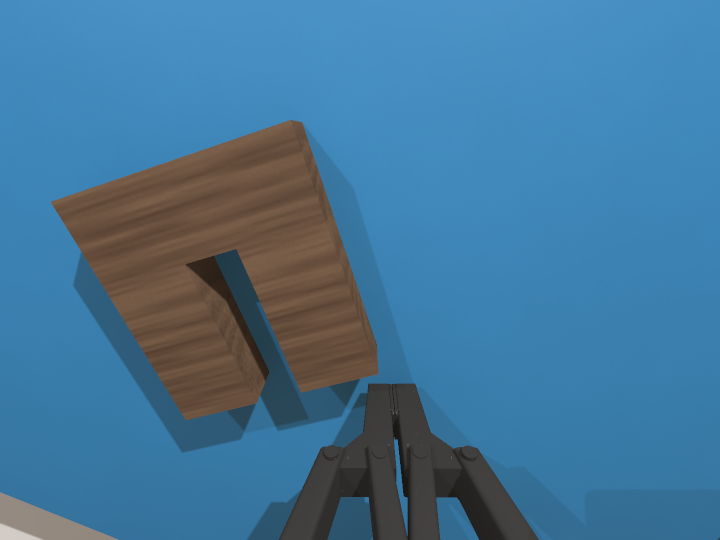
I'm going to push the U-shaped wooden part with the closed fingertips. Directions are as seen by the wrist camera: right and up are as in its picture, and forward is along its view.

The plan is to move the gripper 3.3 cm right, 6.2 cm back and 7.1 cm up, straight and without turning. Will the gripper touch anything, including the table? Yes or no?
No

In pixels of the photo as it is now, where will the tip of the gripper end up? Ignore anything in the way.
(556, 187)

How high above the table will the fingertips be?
3.6 cm

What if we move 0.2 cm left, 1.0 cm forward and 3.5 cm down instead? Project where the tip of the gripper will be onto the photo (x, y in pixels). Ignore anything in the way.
(385, 467)
